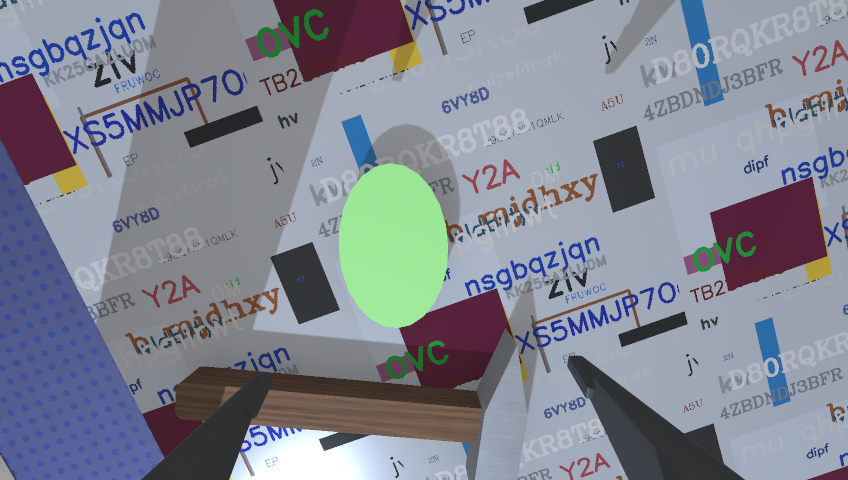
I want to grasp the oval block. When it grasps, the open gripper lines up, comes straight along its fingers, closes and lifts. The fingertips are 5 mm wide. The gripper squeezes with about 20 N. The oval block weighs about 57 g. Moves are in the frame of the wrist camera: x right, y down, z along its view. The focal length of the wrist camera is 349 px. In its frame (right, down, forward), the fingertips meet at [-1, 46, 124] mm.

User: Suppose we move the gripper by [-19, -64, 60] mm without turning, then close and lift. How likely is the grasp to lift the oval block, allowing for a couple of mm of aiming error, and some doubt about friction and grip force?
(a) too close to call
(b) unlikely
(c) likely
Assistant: a

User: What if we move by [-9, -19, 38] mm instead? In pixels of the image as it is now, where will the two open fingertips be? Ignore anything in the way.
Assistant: [289, 304] and [515, 292]

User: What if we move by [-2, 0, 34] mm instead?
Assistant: [300, 347] and [532, 334]
